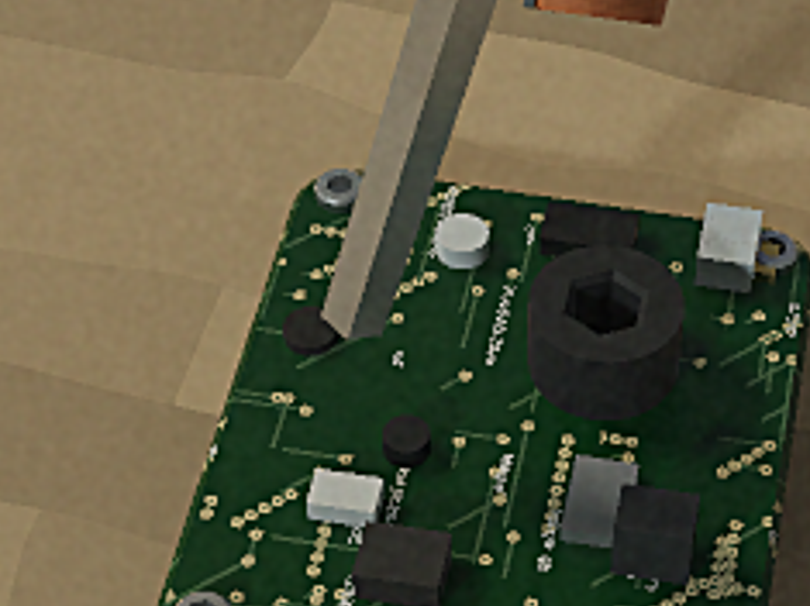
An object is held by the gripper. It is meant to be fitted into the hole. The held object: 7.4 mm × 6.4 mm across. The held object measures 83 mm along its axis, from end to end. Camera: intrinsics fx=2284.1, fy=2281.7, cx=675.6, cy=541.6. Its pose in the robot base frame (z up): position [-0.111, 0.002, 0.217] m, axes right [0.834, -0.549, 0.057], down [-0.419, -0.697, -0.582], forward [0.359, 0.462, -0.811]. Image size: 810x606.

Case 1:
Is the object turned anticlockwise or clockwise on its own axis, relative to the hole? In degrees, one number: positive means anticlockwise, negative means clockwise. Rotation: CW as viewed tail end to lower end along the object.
0
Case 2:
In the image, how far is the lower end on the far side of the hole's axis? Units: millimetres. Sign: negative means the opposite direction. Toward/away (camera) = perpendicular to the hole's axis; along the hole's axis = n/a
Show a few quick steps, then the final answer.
Lower end at (354, 313), hole at (606, 302)
Gap along the axis ≈ 8.7 mm
Pushed straight in, it lands at (359, 368)
Its miss has a component of 63.2 px nearer to the camera
Scale that way ≈ 7.08 px/mm
Offset = 63.2 / 7.08 = 8.9 mm
Answer: -8.9
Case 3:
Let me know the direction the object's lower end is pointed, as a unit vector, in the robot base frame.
[-0.14, 0.22, -0.97]
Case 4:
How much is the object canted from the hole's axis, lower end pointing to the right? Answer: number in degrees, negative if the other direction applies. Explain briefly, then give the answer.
Lower end at (354, 313)
30 mm back along its center line: (413, 132)
If it were straight, that would be at (336, 97)
The difference has a component of 76.8 px to the right
At about 10.97 px/mm, that's 76.8 / 10.97 = 7.0 mm
Its tail end leans asin(7.0 / 30) = 13° that way, so its lower end points to the left
Answer: -13
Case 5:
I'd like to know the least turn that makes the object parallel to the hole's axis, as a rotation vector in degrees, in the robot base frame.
[-13, -8, 0]
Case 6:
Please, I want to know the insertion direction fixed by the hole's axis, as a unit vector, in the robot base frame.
[0.00, 0.00, -1.00]
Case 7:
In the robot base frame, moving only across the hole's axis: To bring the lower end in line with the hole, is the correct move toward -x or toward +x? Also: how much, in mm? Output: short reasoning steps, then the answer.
Move to the right ≈ 26.5 mm, along [0.87, -0.50, 0.00]
Move further from the camera ≈ 8.9 mm, along [0.50, 0.87, 0.00]
x: 26.5 × 0.87 + 8.9 × 0.5 = 27.5 mm
Answer: +x, 27.5 mm
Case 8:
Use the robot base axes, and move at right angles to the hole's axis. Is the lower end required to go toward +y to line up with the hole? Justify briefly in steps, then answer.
Move to the right ≈ 26.5 mm, along [0.87, -0.50, 0.00]
Move further from the camera ≈ 8.9 mm, along [0.50, 0.87, 0.00]
y: 26.5 × -0.5 + 8.9 × 0.87 = -5.5 mm
Answer: No
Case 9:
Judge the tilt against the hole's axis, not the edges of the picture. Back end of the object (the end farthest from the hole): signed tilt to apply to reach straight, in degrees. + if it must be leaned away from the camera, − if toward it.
7°
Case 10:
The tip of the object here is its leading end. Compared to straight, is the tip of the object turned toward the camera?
No
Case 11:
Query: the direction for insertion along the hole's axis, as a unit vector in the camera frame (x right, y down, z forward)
[-0.06, 0.58, 0.81]
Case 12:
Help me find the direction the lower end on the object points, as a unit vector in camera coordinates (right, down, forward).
[-0.29, 0.47, 0.83]
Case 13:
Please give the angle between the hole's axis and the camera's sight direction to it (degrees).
42°
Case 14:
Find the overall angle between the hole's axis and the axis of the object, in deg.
15°
